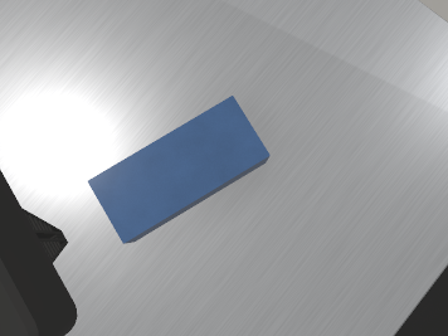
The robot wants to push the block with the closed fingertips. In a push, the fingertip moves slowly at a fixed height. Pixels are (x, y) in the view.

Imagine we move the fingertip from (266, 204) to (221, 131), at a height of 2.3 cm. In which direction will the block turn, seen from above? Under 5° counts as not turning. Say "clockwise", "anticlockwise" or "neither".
anticlockwise

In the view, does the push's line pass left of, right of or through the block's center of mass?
Right of it

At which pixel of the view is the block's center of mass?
(181, 171)

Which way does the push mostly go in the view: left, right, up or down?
up
